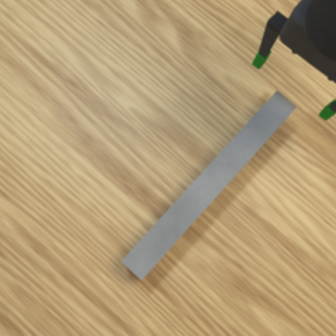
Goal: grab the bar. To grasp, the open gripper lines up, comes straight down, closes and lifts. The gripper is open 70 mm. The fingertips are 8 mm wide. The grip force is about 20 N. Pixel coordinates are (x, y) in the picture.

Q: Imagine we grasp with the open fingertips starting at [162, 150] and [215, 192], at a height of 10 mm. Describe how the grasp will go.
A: A finger hits the bar on the way in.
